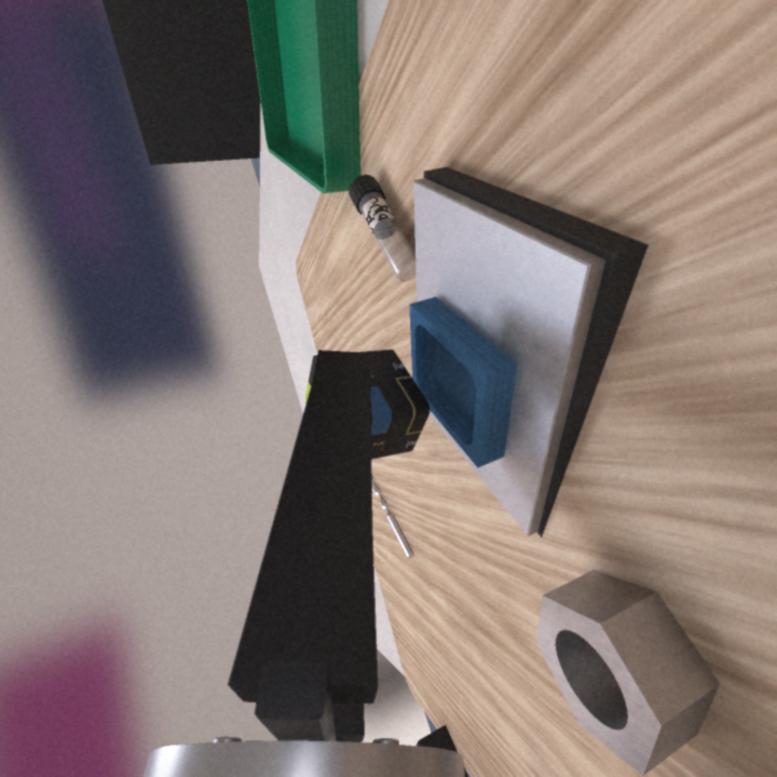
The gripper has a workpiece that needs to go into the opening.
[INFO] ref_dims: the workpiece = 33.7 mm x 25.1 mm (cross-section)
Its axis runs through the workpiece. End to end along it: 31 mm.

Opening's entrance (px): [442, 383]
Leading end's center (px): [400, 399]
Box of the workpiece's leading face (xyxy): [375, 345, 432, 455]
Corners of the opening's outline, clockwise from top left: [414, 318], [477, 378], [471, 452], [416, 387]
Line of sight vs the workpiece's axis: 61°
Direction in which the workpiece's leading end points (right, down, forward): [0.87, -0.11, 0.47]
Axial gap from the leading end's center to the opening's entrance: 12.1 mm
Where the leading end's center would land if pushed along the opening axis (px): [429, 389]

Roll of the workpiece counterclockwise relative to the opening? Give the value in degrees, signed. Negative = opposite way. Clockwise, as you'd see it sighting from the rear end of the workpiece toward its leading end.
-10

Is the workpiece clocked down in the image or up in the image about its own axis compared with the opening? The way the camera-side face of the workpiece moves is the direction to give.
Down

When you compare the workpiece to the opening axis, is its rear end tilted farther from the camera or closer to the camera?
Closer

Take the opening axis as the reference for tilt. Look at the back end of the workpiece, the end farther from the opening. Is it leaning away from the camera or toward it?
Toward it

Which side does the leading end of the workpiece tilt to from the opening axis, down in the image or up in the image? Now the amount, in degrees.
Down, 10°

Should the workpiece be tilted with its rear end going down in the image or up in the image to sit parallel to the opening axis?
Down

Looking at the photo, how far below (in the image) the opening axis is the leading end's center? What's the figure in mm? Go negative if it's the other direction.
0.5

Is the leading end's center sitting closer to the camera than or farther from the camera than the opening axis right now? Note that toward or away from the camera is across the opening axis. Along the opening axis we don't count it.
Farther

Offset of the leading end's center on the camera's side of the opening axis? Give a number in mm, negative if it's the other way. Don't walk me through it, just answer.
-13.9
